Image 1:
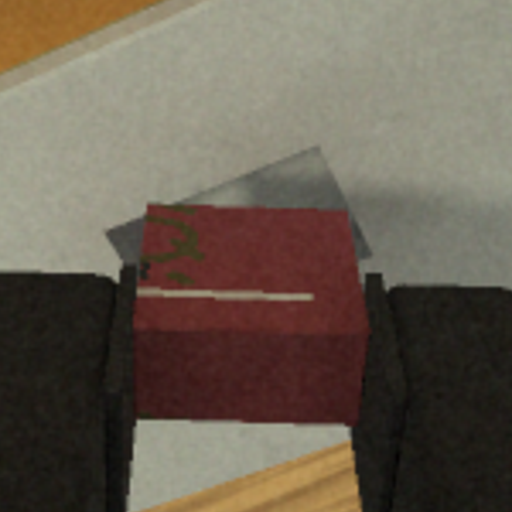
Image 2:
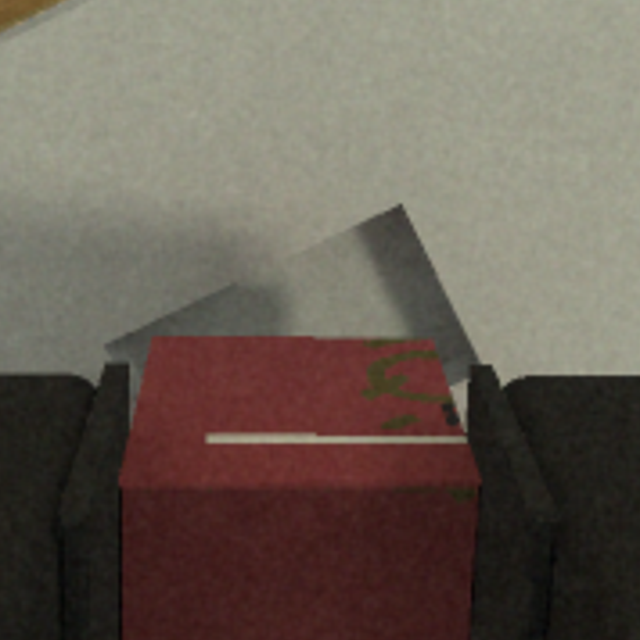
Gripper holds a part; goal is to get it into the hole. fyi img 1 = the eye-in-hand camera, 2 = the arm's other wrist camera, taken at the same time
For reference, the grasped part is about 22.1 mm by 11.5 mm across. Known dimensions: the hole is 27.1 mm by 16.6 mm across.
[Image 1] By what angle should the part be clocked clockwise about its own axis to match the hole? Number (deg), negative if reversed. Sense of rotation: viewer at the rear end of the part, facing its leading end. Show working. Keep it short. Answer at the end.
Across its leading end, its midline runs from x=146, y=245 to x=342, y=251
Matched to the hole, that would run from x=157, y=282 to x=334, y=213
So it's rolled about 28° clockwise
So: -28

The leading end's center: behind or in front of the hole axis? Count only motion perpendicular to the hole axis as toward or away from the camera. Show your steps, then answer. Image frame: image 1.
Image 1: leading end at x=244, y=248, hole at x=239, y=243
Image 2: leading end at x=291, y=402, hole at x=296, y=358
Let g be the gap along the axis, d the offset away from image 1's camera, and s the offset to the right in image 1
s ≈ 0.6 mm
In image 1 it looks 0.5 mm out along the axis: 0.57 g + 0.82 d = 0.5
In image 2 it looks 3.4 mm out along the axis: 0.43 g - 0.9 d - 0.01 s = 3.4
Solving: g = 3.7 mm, d = -2.0 mm
So: In front
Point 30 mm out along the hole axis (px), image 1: x=243, y=432
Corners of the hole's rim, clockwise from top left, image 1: x=103, y=231, x=318, y=144, x=373, y=255, x=167, y=333
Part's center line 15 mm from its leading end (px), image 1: x=247, y=335
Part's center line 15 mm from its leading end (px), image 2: x=296, y=509
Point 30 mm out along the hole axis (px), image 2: x=310, y=590
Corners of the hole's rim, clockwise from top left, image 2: x=103, y=345, x=401, y=203, x=484, y=370, x=196, y=505
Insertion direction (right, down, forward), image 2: [-0.05, -0.21, 0.98]
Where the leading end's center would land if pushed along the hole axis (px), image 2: x=290, y=380
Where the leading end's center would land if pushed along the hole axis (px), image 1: x=243, y=229

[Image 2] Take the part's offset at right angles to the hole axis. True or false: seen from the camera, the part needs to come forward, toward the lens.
True
